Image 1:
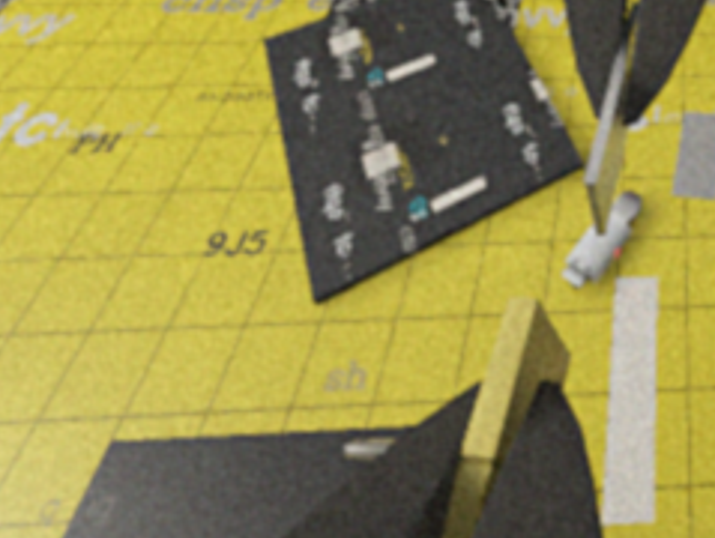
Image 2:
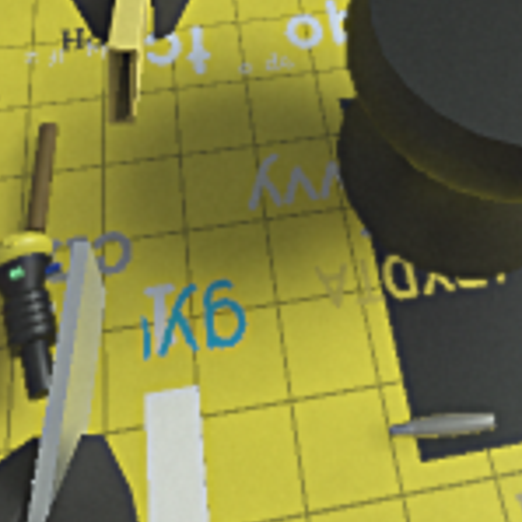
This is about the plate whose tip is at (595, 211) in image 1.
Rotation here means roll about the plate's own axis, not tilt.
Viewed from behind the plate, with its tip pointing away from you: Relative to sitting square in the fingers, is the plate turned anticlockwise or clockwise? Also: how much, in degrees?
Clockwise, 4.5°
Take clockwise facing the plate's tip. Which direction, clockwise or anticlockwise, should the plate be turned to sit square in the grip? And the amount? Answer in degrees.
Clockwise, 4.5°
